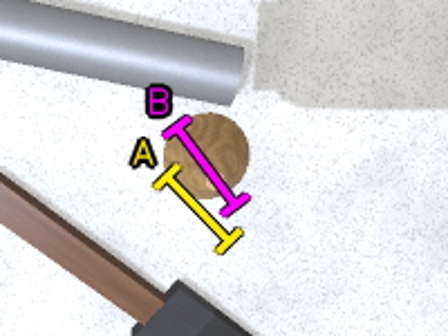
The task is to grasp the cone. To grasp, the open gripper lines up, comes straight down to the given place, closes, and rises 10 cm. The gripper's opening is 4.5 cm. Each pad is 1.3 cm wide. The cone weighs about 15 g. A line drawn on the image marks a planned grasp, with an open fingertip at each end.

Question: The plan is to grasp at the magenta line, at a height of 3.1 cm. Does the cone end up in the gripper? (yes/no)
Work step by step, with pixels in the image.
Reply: Open fingertips: (176, 127) and (235, 204)
Way in: clear.
The fingers overlap it by 1.1 cm from their tips.
Width at the pads: 1.7 cm
Once gripped, the pads press on it about 25° from head-on.
Weight: about 15 g
Center of mass: (208, 163), 0.0 cm horizontally from the middle of where it's gripped
The pads can hold that.
Answer: yes
